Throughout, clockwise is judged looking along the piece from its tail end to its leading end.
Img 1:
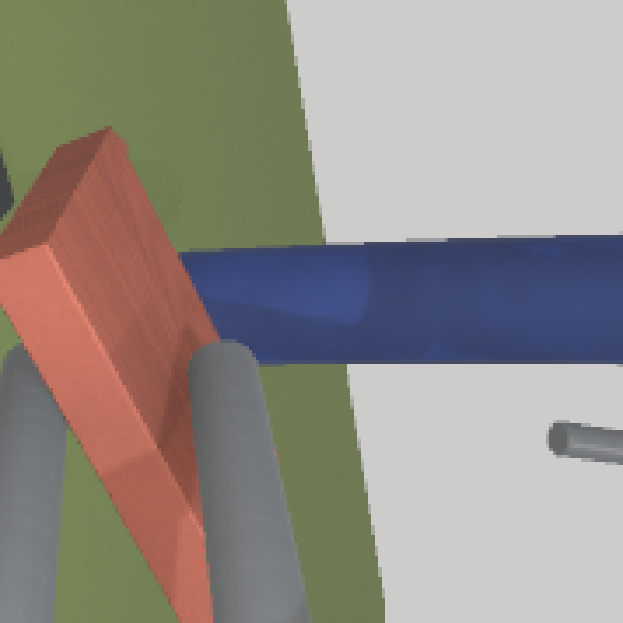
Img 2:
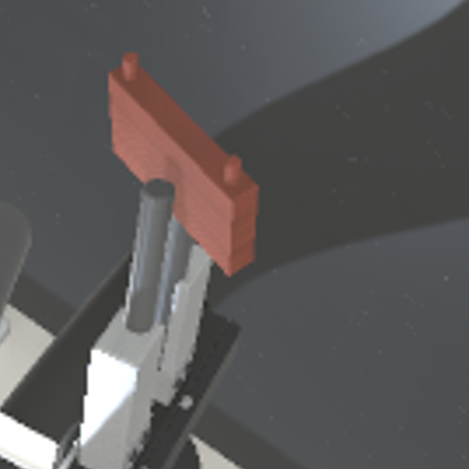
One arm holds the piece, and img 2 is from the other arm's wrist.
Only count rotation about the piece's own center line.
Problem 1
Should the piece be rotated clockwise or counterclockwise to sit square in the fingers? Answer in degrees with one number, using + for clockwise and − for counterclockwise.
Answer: 27
